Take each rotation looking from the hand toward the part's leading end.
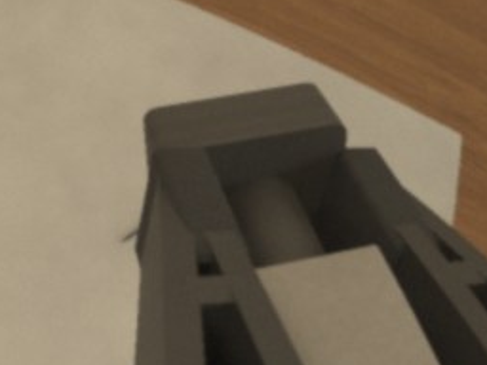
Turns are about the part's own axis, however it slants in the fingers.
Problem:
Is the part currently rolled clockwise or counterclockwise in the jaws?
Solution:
Counterclockwise
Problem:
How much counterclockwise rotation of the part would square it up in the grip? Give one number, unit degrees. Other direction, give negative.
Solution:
-12
